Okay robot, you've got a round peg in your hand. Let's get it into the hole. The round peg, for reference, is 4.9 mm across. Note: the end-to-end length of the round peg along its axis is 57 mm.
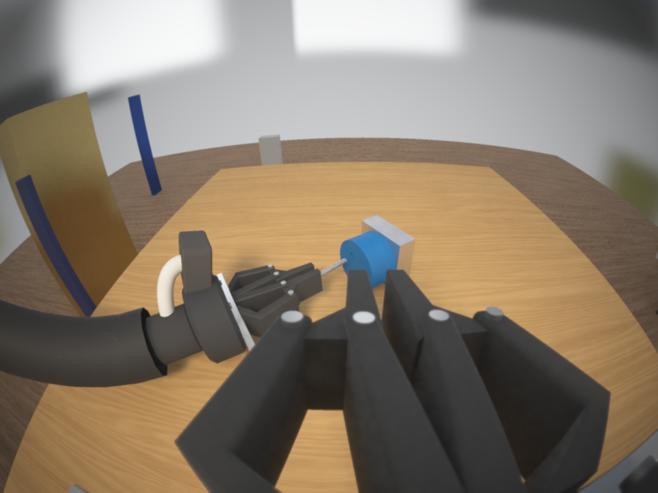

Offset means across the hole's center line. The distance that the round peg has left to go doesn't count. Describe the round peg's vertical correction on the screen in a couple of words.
Move it up
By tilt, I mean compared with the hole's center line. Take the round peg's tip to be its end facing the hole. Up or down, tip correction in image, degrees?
Down 5.7°
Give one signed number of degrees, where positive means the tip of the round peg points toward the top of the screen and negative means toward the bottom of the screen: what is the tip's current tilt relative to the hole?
5.7
